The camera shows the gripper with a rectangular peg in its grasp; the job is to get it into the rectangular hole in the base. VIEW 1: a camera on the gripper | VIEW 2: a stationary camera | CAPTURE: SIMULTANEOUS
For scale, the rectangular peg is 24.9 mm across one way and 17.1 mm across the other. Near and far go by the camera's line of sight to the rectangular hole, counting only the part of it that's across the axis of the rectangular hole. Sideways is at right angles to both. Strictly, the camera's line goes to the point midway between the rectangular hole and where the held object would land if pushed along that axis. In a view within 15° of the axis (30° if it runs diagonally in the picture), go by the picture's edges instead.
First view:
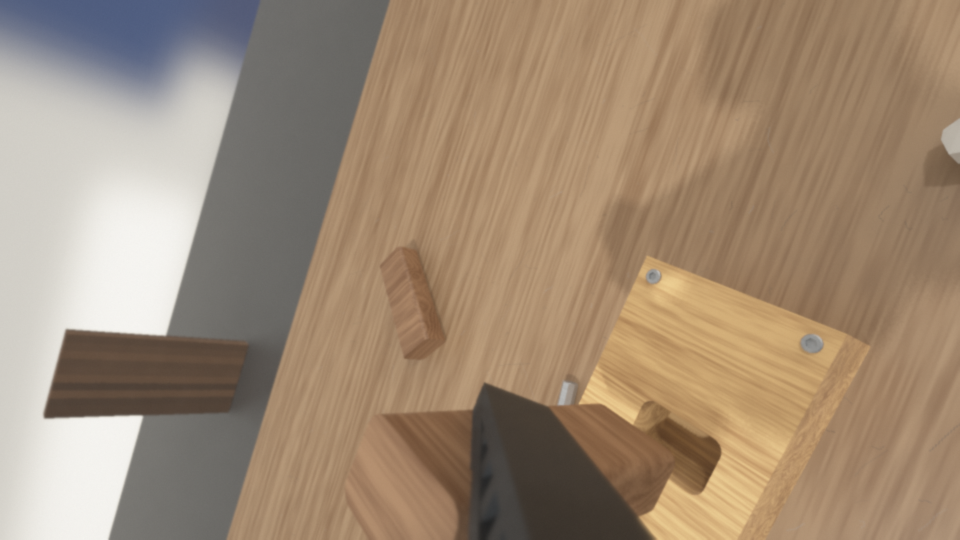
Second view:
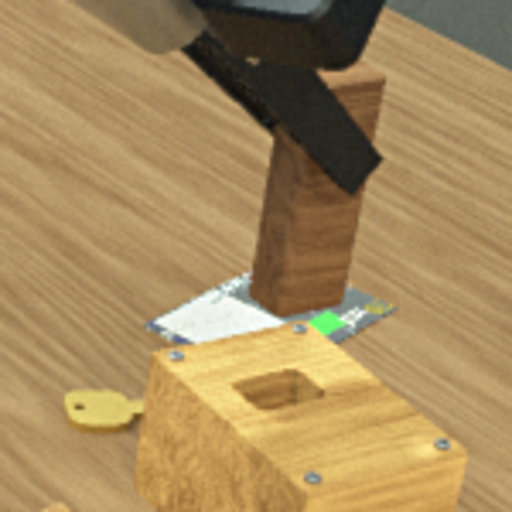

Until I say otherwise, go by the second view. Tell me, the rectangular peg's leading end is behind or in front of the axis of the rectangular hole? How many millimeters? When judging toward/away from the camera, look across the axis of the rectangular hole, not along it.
0.1 mm in front
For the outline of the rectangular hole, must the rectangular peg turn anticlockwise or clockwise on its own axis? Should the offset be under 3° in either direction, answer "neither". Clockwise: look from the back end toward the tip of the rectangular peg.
neither
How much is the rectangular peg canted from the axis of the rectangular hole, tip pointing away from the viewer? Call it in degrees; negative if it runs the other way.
0
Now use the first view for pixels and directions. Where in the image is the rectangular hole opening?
[670, 445]
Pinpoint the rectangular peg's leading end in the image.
[620, 455]
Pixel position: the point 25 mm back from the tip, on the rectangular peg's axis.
[563, 466]
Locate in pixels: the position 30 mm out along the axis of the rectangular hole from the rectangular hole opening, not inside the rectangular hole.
[622, 455]
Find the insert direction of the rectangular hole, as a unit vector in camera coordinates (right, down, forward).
[0.69, 0.17, 0.70]
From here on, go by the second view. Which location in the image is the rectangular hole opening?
[278, 389]
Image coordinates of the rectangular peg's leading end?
[295, 297]
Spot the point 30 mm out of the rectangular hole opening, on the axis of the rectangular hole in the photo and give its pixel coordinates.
[294, 301]
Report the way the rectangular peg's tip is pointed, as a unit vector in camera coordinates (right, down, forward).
[-0.09, 0.84, 0.54]
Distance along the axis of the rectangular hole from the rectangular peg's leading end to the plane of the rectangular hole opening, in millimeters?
31.3 mm
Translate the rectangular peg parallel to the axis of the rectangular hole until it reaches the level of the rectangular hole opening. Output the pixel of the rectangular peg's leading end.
[278, 389]
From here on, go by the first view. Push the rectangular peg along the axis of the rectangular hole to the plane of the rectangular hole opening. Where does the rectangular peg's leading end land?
[670, 445]
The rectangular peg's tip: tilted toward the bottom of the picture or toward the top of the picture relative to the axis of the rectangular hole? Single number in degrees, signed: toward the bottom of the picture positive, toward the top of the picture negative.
0
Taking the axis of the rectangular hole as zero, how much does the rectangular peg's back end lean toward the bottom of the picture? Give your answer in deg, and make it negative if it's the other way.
0
